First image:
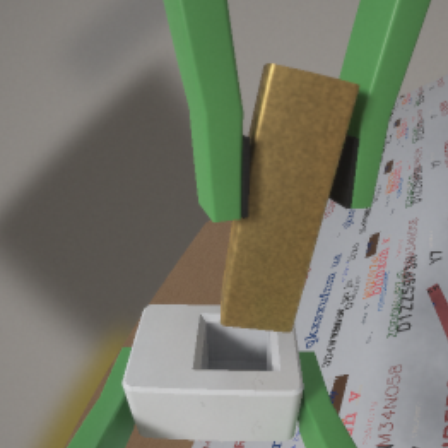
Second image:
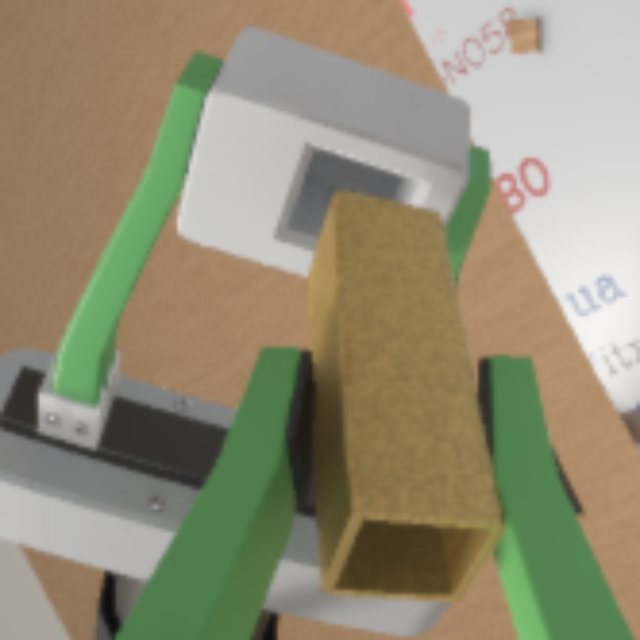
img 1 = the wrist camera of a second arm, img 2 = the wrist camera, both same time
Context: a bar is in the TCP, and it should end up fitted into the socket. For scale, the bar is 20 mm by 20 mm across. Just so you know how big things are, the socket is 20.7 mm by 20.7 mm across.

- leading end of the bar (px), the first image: [255, 308]
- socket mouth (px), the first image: [237, 340]
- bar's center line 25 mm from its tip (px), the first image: [271, 229]
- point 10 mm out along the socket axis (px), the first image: [237, 314]
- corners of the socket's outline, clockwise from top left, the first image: [205, 317], [269, 318], [273, 366], [200, 364]
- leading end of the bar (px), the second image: [374, 244]
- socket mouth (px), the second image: [349, 211]
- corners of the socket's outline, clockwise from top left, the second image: [313, 152], [419, 187], [384, 265], [285, 234]
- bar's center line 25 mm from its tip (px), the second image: [383, 341]
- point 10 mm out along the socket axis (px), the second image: [343, 245]
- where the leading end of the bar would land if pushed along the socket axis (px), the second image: [379, 209]
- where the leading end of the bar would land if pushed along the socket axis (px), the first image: [253, 334]
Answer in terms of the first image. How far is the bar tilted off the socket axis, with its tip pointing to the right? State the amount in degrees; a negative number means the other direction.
-7
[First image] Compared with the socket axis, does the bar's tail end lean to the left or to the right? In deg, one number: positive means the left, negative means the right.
-7
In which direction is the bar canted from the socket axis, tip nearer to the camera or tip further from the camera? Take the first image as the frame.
nearer
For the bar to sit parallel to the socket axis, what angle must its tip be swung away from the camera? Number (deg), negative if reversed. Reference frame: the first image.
5
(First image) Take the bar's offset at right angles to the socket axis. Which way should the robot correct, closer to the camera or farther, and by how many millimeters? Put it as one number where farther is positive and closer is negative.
-3 mm
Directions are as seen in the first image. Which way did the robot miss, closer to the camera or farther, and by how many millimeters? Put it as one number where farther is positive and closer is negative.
+3 mm
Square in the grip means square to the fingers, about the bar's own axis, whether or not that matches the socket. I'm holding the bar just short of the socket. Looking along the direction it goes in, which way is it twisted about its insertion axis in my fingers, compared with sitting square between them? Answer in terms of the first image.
Clockwise
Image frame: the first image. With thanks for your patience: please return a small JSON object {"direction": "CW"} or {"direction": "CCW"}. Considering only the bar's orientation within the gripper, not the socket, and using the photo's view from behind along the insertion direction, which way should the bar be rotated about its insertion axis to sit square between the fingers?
{"direction": "CCW"}
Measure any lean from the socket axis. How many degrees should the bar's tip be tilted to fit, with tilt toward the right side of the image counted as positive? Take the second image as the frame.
8°
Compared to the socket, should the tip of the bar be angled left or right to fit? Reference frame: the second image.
Right.
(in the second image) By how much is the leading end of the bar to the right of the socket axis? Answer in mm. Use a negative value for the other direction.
5
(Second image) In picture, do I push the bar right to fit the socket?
No
